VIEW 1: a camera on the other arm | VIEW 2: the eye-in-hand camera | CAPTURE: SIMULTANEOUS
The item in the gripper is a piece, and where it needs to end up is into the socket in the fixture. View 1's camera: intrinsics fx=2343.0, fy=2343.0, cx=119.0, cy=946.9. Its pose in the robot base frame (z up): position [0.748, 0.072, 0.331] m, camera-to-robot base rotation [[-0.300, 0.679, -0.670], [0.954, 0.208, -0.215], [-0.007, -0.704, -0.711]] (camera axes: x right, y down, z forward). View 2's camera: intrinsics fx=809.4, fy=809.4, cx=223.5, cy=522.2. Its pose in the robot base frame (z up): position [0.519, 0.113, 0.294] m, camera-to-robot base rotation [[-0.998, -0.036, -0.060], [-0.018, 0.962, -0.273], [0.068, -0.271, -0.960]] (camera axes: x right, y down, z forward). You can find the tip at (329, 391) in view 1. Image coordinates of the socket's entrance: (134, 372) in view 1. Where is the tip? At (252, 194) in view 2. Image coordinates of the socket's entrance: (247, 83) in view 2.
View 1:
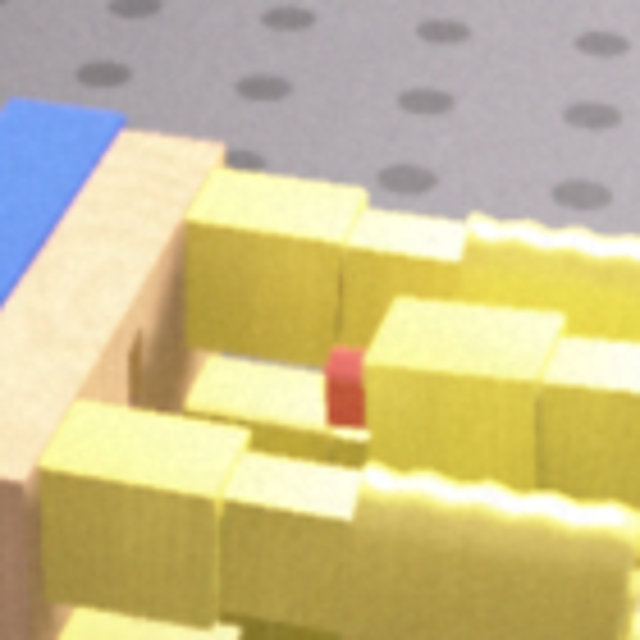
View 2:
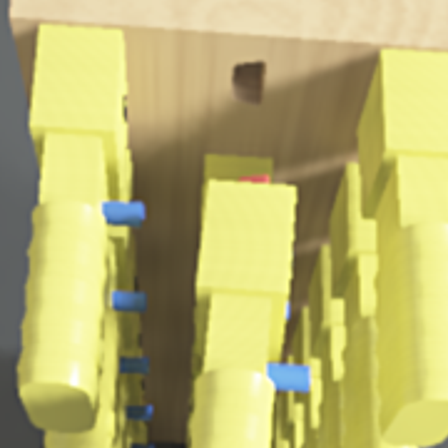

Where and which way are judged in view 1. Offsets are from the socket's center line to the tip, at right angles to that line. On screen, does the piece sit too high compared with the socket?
Yes
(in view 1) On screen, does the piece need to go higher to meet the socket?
No
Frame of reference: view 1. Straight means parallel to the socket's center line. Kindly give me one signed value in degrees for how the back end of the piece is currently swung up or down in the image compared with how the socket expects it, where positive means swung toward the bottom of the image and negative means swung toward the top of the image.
-2.6°
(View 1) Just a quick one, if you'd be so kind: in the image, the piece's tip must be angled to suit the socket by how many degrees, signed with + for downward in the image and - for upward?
-2.6°
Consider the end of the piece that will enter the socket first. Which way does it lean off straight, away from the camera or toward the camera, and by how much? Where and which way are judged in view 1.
Away from the camera, 6.6°
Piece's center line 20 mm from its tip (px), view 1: (493, 409)
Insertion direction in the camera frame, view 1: [-0.95, -0.21, 0.22]
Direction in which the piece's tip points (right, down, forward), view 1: [-0.92, -0.19, 0.33]
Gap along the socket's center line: 24.1 mm
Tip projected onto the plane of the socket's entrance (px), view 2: (253, 78)
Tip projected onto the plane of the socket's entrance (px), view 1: (136, 359)
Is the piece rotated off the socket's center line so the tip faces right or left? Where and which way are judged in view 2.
Right
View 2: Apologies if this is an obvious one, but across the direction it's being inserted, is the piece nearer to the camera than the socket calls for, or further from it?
nearer
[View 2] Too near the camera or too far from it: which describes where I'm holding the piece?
Too near the camera.
